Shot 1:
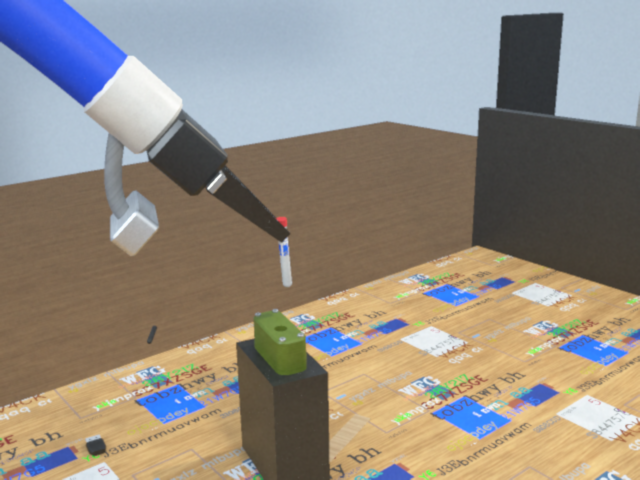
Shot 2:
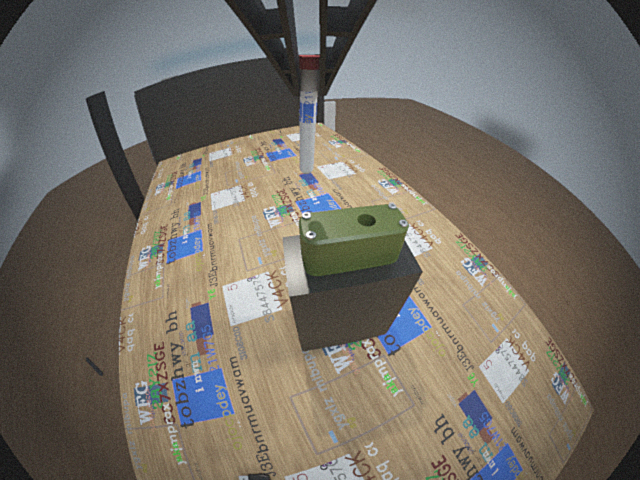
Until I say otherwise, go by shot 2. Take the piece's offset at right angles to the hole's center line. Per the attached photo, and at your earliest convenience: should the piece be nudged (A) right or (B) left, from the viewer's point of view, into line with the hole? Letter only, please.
A

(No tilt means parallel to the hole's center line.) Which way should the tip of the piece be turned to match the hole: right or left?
Right

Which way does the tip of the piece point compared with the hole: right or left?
Left

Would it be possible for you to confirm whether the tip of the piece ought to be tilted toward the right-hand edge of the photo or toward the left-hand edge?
It ought to be tilted toward the right-hand edge.

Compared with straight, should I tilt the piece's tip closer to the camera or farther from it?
Closer to the camera.

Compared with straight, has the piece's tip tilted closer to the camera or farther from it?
Farther from the camera.

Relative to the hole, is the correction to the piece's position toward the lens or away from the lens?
Toward the lens

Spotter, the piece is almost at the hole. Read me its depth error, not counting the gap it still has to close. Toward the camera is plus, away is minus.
-12 mm

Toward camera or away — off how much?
12 mm away from the camera.
